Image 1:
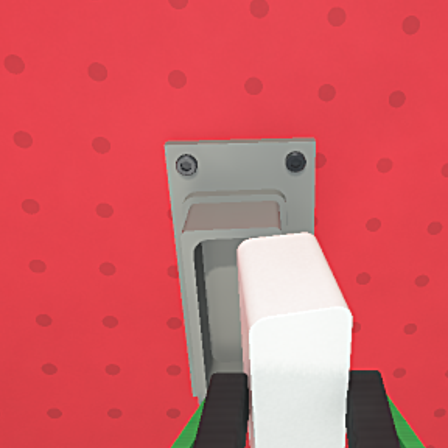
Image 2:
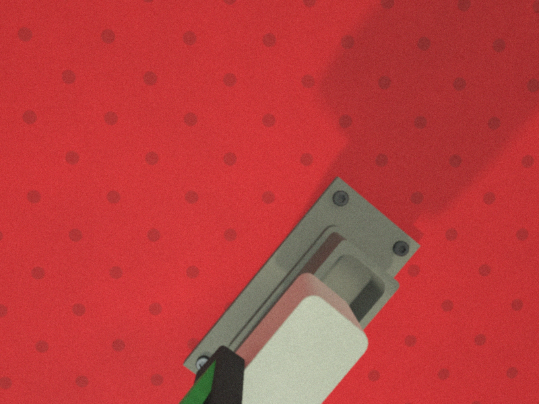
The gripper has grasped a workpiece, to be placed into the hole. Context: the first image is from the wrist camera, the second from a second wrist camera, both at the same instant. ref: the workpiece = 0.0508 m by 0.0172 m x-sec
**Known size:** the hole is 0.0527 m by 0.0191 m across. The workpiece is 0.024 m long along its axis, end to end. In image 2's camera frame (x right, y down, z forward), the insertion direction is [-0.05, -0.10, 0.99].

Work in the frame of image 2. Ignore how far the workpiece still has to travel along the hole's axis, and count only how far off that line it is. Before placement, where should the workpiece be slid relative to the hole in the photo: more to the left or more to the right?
It should be slid more to the right.
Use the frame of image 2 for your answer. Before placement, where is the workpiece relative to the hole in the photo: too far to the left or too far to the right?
It's too far to the left.
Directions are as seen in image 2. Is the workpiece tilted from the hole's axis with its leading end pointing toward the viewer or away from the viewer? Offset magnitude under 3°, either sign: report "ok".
away
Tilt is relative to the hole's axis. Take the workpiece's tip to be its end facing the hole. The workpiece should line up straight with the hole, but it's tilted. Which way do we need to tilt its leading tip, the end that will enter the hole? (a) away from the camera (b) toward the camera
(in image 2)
b
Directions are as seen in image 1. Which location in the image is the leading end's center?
(279, 330)
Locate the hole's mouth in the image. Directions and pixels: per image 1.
(237, 324)
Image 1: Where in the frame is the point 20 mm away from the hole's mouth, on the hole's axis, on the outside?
(232, 387)
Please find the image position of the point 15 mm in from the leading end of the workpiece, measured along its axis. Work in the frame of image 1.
(291, 384)
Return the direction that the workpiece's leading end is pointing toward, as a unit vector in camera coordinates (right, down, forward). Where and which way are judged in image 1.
[-0.22, -0.36, 0.91]
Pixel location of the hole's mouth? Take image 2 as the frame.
(315, 330)
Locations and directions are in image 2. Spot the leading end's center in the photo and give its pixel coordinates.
(271, 357)
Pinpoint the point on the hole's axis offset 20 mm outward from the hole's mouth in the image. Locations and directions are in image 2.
(327, 363)
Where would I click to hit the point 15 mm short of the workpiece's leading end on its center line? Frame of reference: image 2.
(269, 384)
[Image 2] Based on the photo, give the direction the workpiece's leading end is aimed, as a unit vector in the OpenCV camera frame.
[0.04, -0.01, 1.00]
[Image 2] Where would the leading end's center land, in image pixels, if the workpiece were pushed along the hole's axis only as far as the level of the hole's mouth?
(269, 334)
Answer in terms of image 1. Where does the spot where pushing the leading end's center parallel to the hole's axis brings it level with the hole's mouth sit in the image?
(276, 291)
